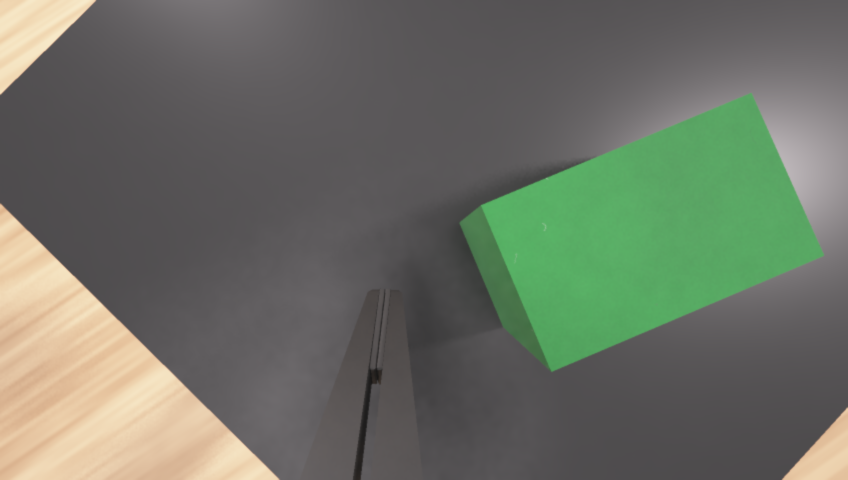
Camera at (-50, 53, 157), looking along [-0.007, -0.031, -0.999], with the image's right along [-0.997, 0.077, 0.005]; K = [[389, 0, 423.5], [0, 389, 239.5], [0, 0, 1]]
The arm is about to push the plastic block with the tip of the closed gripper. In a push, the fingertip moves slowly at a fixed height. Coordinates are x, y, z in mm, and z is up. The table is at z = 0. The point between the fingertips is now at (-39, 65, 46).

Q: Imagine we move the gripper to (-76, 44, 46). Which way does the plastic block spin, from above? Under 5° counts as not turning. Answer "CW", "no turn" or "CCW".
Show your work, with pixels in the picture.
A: The push goes from (386, 296) to (508, 216).
In the picture, it goes mostly right.
The center of mass is at (600, 235). Projected to the push's height, it's at (627, 232).
The push's line passes above the center of mass.
Pushing right, above the center of mass, turns it clockwise.
Answer: CW

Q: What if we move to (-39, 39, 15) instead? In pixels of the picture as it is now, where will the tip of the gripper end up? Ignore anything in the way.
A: (388, 216)

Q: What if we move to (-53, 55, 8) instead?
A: (430, 257)

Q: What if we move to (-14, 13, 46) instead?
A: (288, 125)

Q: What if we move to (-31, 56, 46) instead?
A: (356, 270)

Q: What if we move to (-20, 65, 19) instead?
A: (340, 292)

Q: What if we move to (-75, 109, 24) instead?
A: (508, 412)

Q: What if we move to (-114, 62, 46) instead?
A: (646, 266)
